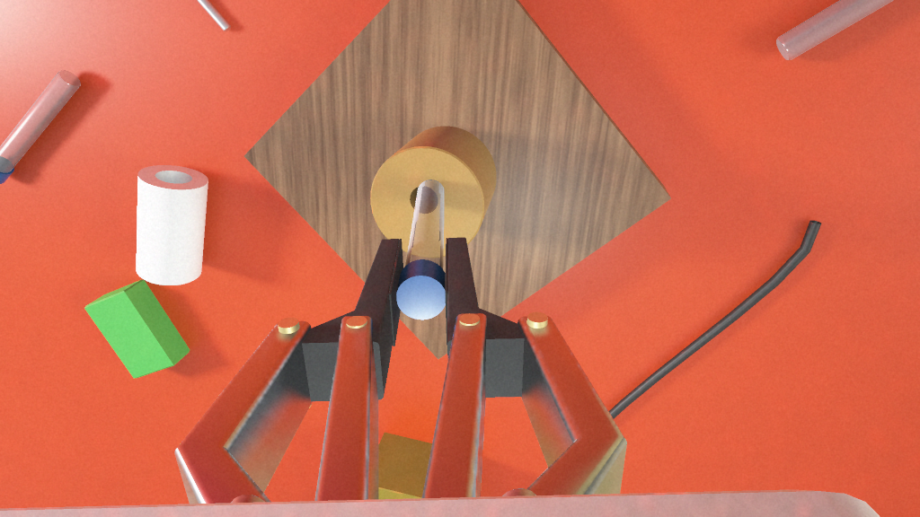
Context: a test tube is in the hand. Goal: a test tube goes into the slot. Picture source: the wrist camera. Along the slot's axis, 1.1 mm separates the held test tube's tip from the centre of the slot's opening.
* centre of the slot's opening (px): (423, 200)
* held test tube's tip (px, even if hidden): (431, 192)
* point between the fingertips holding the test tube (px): (424, 261)
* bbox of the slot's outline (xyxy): [409, 186, 438, 213]
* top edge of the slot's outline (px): (423, 186)
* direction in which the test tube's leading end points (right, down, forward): [-0.02, -0.42, 0.91]
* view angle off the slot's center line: 21.7°
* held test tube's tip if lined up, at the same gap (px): (423, 200)
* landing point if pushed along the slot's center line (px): (431, 191)
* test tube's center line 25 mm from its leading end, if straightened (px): (417, 210)

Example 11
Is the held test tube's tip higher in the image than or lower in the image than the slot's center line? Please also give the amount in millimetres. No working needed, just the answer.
4 mm higher

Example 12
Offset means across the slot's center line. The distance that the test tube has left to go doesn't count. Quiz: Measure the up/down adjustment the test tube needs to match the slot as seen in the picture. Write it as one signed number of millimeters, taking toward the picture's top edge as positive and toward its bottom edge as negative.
-4 mm

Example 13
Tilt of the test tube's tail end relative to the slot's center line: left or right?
right

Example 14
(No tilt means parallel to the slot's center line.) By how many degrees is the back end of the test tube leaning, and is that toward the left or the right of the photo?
10.5°, toward the right.

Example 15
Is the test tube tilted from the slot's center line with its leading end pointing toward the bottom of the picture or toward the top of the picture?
up

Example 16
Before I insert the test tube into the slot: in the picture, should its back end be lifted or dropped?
Lifted
